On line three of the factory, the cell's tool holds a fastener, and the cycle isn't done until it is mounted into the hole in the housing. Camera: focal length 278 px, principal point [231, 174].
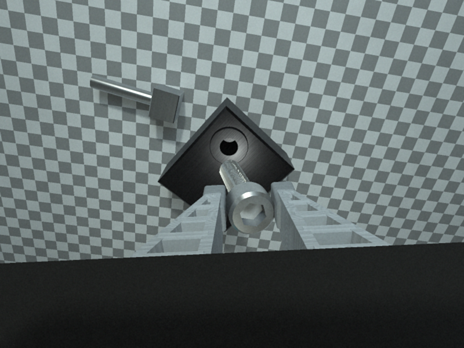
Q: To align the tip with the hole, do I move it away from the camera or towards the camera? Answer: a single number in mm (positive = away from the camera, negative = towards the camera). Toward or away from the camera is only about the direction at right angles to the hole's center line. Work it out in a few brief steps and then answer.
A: Tip at [229, 169], hole at [228, 147]
Gap along the axis ≈ 33.3 mm
Pushed straight in, it lands at [230, 149]
Its miss has a component of 2.3 px away from the camera
Scale that way ≈ 1.42 px/mm
Offset = 2.3 / 1.42 = 1.6 mm
So: -1.6
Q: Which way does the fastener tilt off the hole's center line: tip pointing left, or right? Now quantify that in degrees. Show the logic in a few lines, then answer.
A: Tip at [229, 169]
50 mm back along its center line: [251, 210]
If it were straight, that would be at [228, 220]
The difference has a component of 22.0 px right
At about 2.53 px/mm, that's 22.0 / 2.53 = 8.7 mm
Its back end leans asin(8.7 / 50) = 10° that way, so its tip points left
So: 10° left
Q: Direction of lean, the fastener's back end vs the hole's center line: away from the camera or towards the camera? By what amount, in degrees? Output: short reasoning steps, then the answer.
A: Tip at [229, 169]
50 mm back along its center line: [251, 210]
If it were straight, that would be at [228, 220]
The difference has a component of 8.8 px towards the camera
At about 2.14 px/mm, that's 8.8 / 2.14 = 4.1 mm
Its back end leans asin(4.1 / 50) = 5° that way, so its tip points away from the camera
So: 5° towards
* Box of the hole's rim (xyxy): [219, 138, 238, 155]
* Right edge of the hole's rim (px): [238, 147]
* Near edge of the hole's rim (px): [229, 138]
